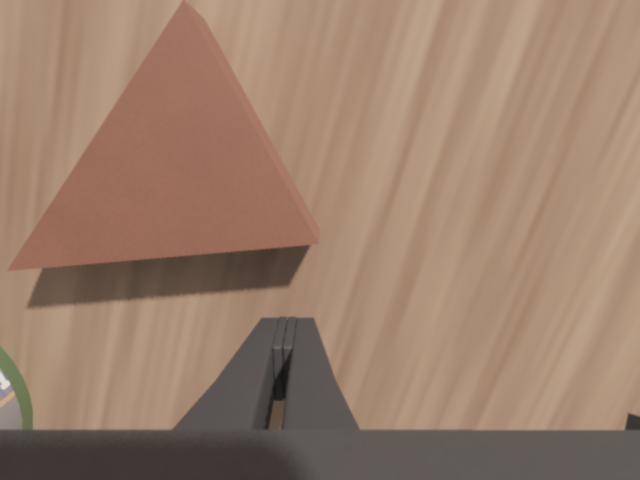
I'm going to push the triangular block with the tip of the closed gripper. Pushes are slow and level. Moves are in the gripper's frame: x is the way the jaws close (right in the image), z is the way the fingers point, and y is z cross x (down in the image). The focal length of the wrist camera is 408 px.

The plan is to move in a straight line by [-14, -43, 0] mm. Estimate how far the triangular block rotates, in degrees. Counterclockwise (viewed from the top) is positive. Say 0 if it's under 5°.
20
